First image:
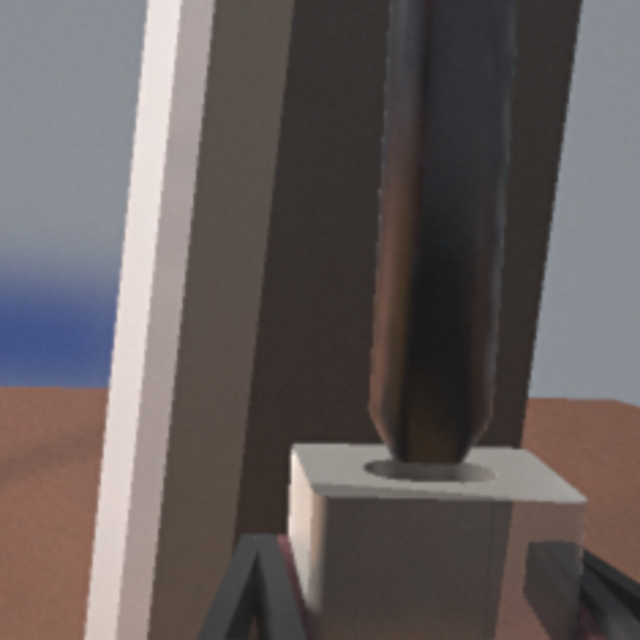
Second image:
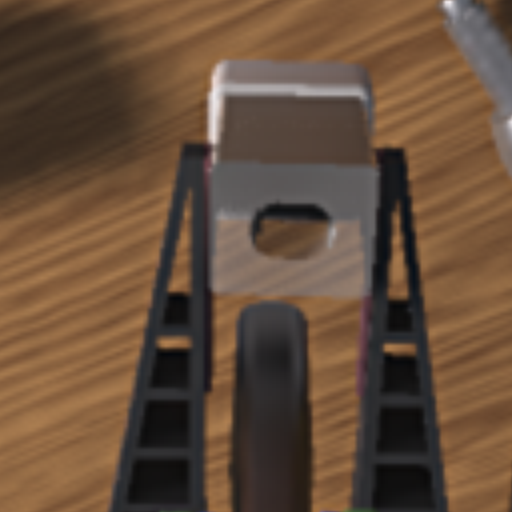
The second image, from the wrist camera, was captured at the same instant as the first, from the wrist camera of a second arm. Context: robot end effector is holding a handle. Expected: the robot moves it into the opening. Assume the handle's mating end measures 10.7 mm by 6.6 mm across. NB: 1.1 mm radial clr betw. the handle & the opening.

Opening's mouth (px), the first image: [429, 470]
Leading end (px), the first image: [427, 458]
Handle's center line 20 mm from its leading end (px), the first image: [440, 230]
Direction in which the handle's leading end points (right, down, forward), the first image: [-0.03, 0.99, 0.13]
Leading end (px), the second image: [272, 312]
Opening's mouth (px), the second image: [292, 231]
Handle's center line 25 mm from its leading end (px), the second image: [271, 386]
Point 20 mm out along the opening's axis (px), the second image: [294, 283]
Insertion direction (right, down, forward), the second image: [0.01, -0.54, 0.84]
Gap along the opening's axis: 3.9 mm
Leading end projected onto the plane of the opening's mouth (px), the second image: [272, 302]
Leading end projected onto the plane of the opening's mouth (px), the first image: [425, 502]
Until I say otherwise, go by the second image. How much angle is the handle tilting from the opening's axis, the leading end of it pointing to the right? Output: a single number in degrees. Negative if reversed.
0.0
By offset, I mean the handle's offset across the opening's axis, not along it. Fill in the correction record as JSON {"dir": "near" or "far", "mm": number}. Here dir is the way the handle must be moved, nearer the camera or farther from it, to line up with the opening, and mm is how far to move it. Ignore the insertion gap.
{"dir": "near", "mm": 11.4}
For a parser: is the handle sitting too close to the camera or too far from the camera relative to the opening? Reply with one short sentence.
It is too far from the camera.
